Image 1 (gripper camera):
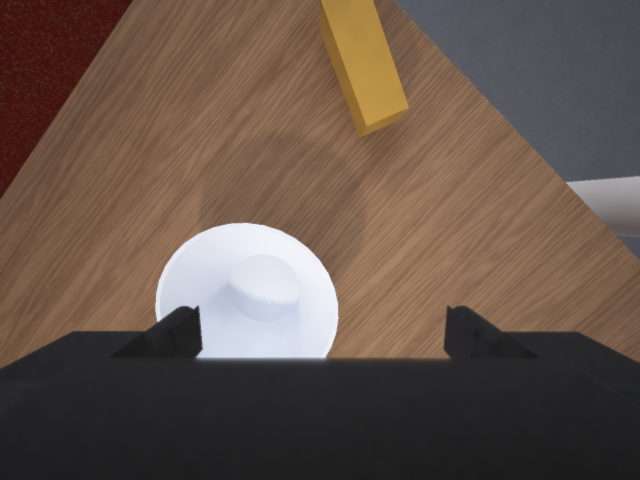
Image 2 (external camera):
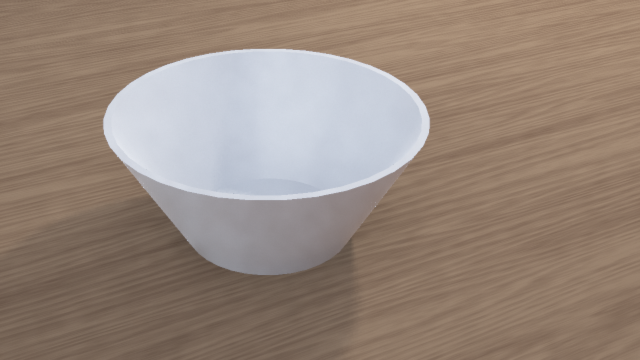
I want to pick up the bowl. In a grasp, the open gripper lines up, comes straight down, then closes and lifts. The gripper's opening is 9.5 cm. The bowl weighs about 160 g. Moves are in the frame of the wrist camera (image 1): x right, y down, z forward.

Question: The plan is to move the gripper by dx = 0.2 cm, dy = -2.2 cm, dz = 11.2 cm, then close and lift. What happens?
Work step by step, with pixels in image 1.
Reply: Open fingertips: (268, 253) and (379, 253)
Their height above the table: 4.3 cm
Way in: clear.
The fingers overlap it by 1.9 cm from their tips.
Width at the pads: 2.0 cm
Once gripped, the pads press on it about 20° from head-on.
Weight: about 160 g
Center of mass: (258, 297), 6.7 cm horizontally from the middle of where it's gripped
That's more twist than the pads can resist.
Answer: It swings in the fingers, since they grip too far from its center of mass.
